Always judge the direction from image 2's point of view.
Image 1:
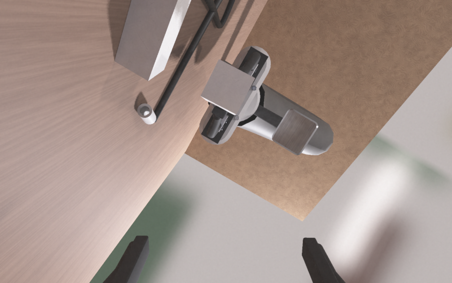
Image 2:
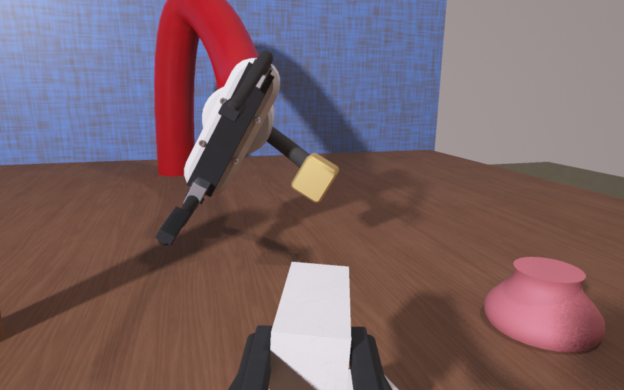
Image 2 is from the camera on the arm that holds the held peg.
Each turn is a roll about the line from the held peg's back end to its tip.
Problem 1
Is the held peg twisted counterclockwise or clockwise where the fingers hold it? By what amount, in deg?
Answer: clockwise, 3°
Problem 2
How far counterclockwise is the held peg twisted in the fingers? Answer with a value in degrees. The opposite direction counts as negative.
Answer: -3
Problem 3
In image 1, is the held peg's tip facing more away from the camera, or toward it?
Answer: toward
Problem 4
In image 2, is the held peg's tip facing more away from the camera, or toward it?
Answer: away
